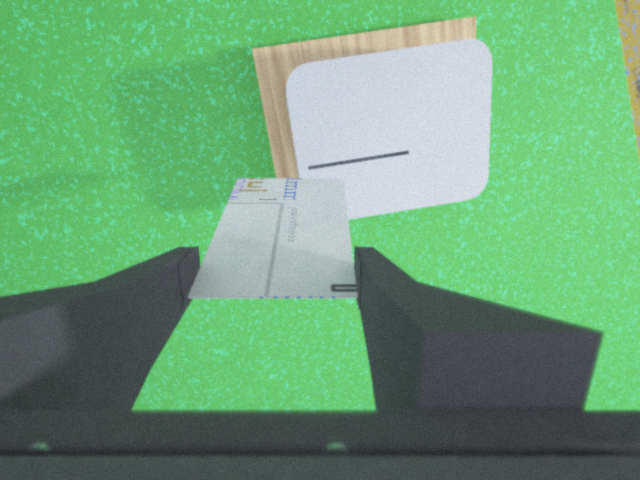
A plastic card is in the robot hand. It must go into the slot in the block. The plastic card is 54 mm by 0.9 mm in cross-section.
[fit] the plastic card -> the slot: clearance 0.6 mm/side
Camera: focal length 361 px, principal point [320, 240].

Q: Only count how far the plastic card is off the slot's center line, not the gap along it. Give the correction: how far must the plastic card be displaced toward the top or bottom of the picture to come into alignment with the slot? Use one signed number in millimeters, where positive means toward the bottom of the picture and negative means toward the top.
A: -7.7 mm
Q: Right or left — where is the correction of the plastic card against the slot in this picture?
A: Right
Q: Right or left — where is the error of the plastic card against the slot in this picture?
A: Left
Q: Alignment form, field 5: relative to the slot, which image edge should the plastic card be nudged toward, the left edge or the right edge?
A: Right edge
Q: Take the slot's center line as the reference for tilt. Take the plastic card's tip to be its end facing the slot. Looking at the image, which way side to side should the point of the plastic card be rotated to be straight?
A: Left
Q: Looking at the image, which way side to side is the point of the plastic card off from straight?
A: Right
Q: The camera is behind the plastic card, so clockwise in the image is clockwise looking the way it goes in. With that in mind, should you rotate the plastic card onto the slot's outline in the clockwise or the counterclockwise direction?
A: Rotate it in the counterclockwise direction.
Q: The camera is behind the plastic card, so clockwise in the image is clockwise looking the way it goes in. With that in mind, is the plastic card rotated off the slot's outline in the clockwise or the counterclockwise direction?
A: It's rotated off in the clockwise direction.
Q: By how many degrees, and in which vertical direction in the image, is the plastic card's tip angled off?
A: 14.0° up
